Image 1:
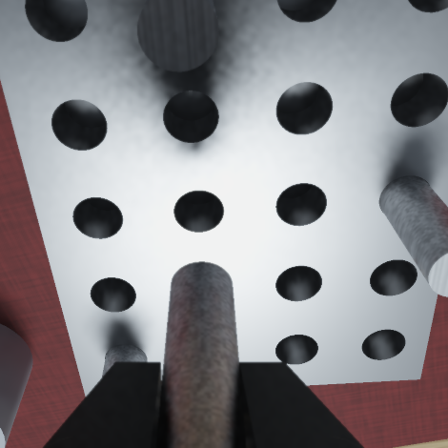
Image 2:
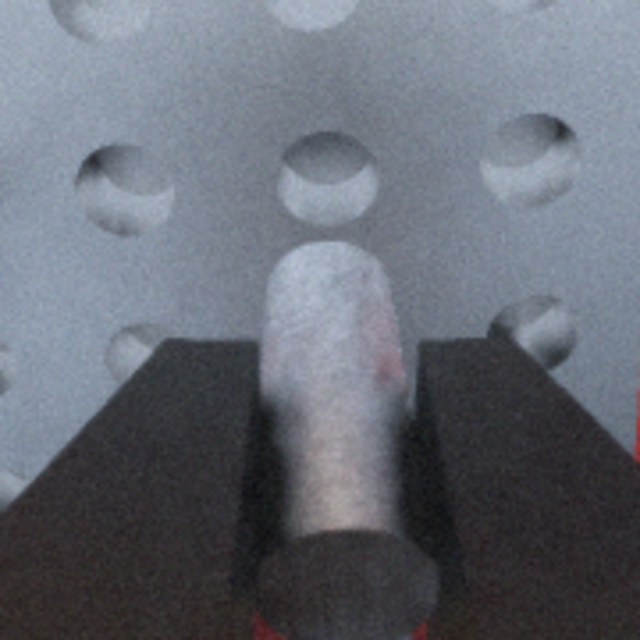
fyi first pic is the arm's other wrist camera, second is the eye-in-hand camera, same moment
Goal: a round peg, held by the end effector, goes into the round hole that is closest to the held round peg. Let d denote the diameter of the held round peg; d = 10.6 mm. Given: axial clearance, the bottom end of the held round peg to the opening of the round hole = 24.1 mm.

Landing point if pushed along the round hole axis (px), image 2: (326, 187)
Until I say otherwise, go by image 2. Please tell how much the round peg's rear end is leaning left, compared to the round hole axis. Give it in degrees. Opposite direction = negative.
-1
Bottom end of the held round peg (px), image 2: (328, 296)
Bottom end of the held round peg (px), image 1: (201, 286)
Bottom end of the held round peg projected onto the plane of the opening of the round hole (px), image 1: (199, 208)
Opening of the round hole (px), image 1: (198, 211)
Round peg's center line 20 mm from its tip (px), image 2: (337, 438)
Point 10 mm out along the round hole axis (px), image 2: (328, 218)
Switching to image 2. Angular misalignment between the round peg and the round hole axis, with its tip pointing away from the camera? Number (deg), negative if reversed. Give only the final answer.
-1
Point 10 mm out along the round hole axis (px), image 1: (199, 240)
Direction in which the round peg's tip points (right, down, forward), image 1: [0.02, -0.45, 0.89]
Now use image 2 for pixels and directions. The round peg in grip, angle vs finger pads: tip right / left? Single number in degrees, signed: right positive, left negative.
-1
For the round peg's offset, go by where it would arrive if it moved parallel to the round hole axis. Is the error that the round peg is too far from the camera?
Yes
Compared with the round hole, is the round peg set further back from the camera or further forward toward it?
Further back
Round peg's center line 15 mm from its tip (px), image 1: (201, 358)
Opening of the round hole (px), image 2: (327, 179)
